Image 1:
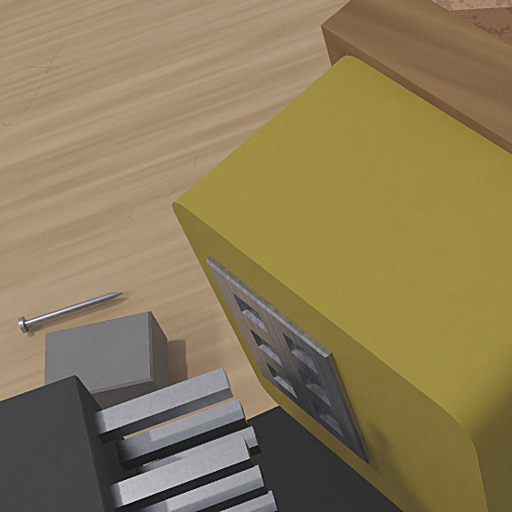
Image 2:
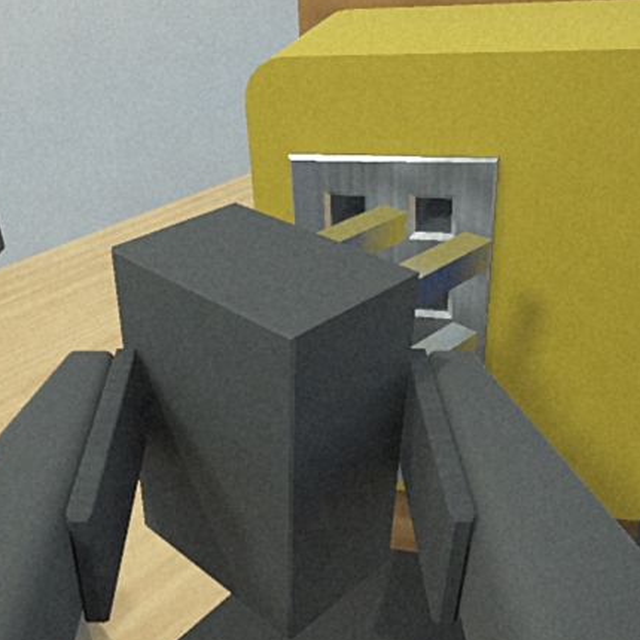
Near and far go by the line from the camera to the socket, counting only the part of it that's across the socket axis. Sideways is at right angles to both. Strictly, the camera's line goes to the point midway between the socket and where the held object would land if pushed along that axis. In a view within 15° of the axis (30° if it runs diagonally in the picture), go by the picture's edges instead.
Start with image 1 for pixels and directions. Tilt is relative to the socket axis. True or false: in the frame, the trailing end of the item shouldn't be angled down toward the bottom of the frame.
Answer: False

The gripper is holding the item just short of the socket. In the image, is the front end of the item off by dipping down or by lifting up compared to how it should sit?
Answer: down

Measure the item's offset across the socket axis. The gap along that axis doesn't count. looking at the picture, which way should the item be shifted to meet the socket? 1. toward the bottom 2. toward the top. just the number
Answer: 2

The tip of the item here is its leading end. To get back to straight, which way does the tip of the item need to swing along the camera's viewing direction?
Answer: Away from the camera

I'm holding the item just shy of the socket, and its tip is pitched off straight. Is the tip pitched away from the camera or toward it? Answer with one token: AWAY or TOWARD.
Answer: TOWARD

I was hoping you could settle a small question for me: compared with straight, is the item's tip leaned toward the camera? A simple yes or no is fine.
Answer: Yes

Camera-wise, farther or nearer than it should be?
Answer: Nearer

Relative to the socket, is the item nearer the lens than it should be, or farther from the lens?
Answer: Nearer

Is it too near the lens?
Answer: Yes
